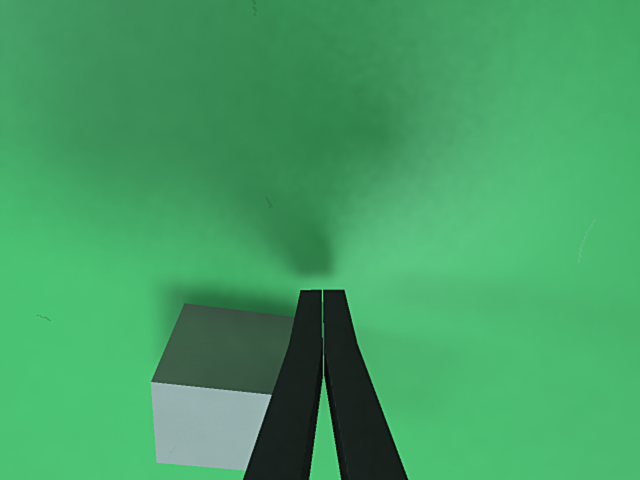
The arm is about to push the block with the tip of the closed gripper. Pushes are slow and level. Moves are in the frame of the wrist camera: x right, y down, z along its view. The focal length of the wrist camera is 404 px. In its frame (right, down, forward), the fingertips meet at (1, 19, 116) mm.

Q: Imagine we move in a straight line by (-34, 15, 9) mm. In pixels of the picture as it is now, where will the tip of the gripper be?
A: (211, 350)

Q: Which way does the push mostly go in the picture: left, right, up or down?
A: left

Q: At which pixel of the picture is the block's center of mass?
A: (238, 388)

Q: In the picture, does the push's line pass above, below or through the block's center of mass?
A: Above it

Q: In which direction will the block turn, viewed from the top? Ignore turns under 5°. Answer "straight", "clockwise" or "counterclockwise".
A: counterclockwise
